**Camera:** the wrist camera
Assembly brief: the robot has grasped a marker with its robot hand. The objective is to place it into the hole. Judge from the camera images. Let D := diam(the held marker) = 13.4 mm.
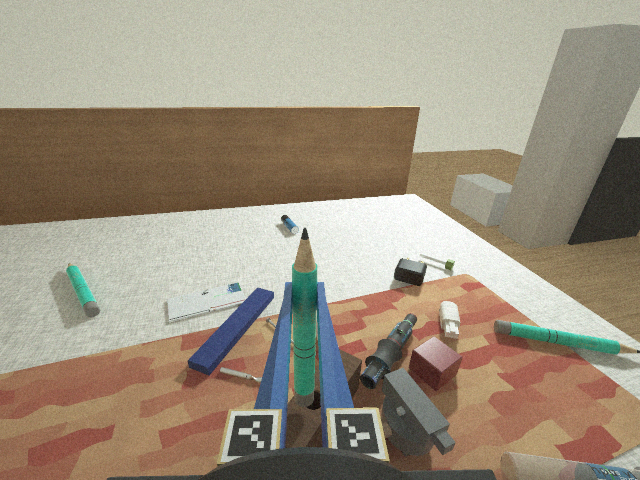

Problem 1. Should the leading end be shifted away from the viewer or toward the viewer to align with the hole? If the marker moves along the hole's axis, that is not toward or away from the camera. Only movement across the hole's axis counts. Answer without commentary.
away

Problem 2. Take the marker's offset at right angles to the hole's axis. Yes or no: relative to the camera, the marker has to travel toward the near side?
No

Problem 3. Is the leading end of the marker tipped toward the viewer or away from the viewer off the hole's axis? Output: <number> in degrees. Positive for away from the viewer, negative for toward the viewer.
0
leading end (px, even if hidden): (304,398)
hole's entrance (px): (313,399)
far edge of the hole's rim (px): (313,390)
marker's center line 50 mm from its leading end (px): (304,346)
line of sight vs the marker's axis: 35°
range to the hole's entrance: 25.0 cm
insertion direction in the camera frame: [-0.02, 0.87, 0.49]
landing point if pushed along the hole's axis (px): (304,405)
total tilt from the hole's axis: 0°
